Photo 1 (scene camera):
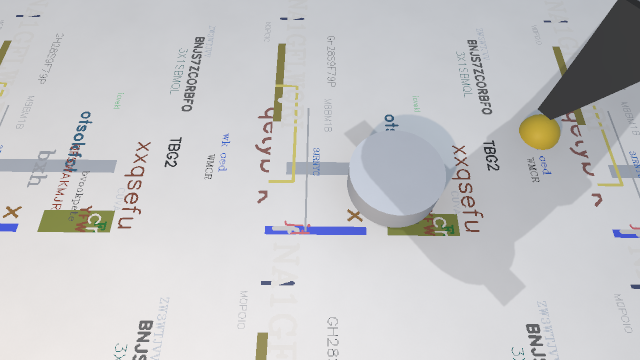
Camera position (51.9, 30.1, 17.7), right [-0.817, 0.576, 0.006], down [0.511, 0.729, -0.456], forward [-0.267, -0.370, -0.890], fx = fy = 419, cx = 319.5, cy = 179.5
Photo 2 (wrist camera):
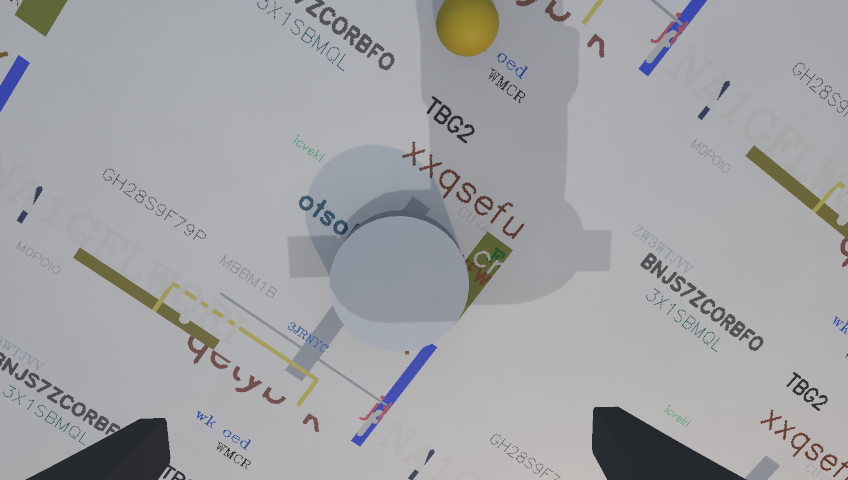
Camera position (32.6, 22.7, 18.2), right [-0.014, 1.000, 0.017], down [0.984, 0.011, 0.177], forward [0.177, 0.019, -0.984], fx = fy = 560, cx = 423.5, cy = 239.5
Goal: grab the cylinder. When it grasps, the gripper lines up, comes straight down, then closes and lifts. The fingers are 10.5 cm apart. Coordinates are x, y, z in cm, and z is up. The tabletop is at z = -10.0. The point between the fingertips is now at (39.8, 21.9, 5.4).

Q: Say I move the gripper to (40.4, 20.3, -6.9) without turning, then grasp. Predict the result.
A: The fingers miss it, and close on air.
